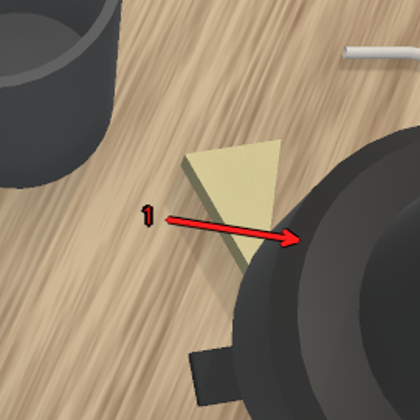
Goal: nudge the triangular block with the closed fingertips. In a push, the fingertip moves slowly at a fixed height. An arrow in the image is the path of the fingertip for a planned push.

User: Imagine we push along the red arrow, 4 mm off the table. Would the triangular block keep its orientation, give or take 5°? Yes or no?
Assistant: No
